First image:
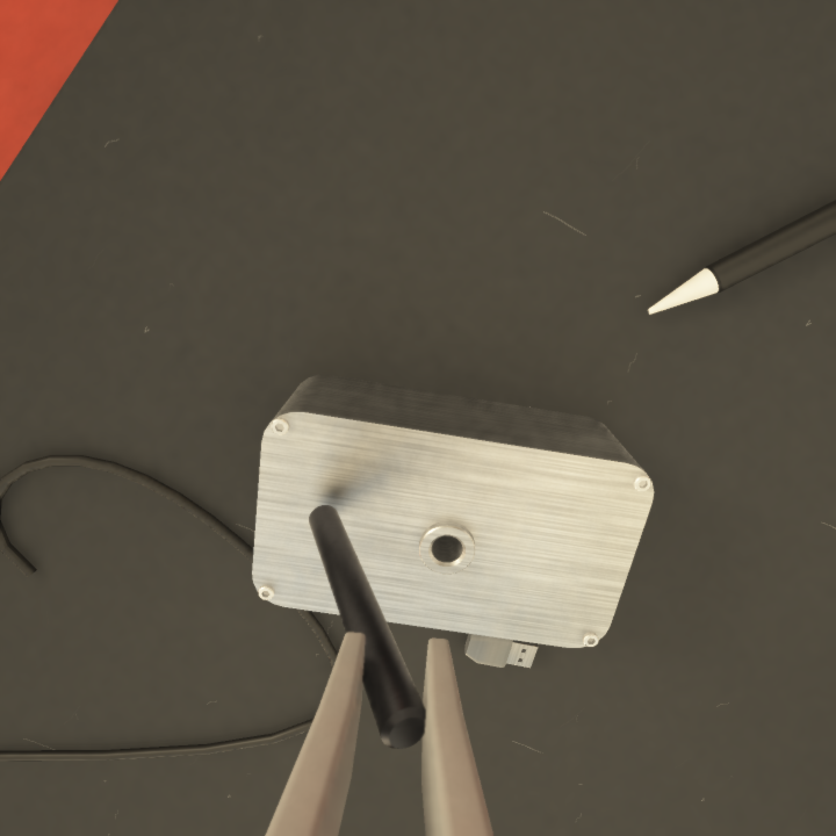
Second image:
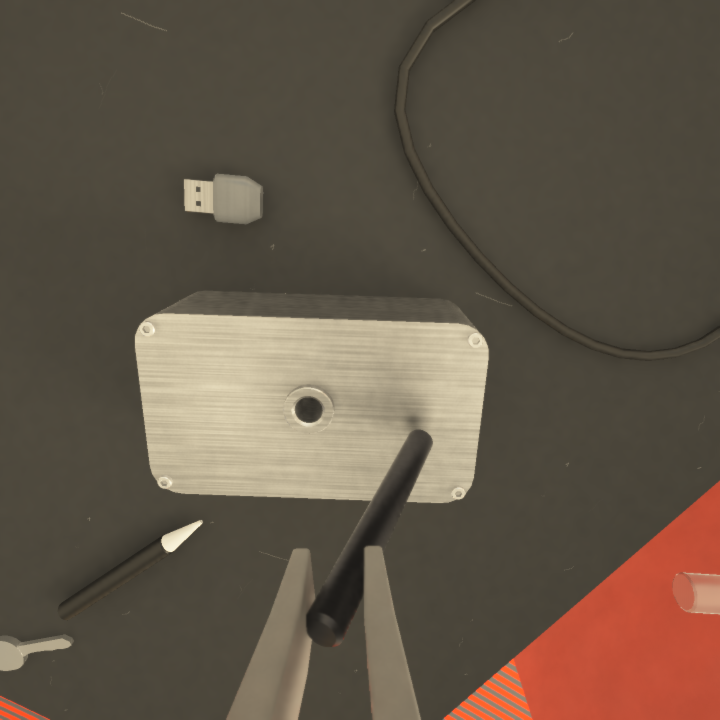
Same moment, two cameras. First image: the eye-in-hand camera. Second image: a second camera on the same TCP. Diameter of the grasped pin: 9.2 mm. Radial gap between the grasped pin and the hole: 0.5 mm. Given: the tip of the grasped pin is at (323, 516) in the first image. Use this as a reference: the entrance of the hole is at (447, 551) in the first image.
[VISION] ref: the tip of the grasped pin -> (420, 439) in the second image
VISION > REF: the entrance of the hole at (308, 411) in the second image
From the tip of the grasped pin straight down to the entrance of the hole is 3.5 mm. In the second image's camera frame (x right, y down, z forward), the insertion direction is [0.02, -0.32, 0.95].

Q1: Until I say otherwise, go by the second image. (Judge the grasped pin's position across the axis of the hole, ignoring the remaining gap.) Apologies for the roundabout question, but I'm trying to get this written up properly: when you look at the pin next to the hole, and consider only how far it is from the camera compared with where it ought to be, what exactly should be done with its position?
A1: Move it closer to the camera

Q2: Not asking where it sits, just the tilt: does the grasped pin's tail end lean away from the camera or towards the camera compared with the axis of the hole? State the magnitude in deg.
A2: away, 3°

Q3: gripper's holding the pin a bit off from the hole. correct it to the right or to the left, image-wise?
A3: to the left

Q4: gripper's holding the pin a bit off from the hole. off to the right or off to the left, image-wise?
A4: to the right

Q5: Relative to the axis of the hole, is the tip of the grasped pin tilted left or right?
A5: right

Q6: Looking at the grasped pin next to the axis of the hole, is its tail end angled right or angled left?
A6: left
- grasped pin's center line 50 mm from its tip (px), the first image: (362, 617)
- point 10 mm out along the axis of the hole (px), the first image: (448, 569)
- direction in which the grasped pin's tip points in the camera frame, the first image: [-0.33, -0.31, 0.89]
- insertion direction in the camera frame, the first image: [0.02, -0.33, 0.94]
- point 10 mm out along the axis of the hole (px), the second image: (304, 423)
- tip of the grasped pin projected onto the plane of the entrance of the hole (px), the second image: (420, 434)
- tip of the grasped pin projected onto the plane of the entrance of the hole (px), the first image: (324, 511)
